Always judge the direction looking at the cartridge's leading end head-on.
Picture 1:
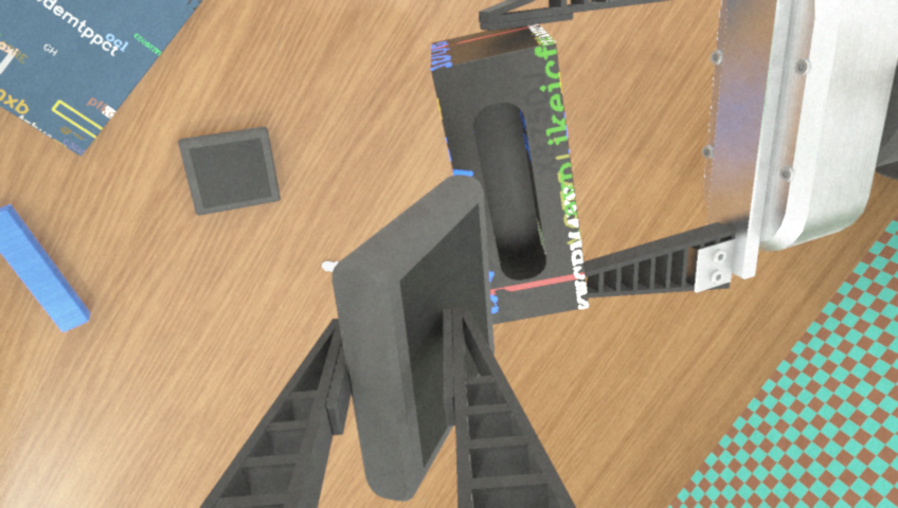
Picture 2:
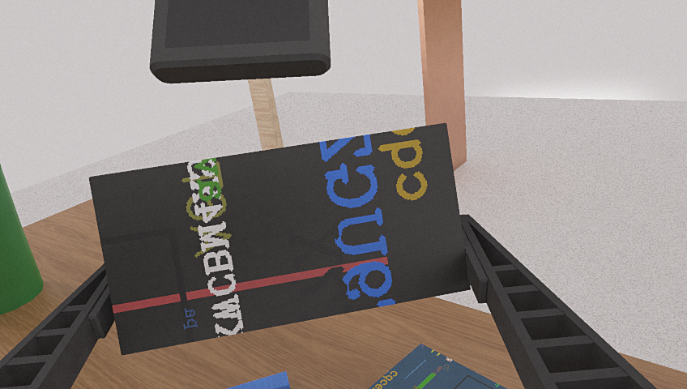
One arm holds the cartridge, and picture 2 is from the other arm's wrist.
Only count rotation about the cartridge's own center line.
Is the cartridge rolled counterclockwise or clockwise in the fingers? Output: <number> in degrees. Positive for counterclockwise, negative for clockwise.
+1

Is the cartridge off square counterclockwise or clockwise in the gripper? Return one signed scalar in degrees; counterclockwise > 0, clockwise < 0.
+1
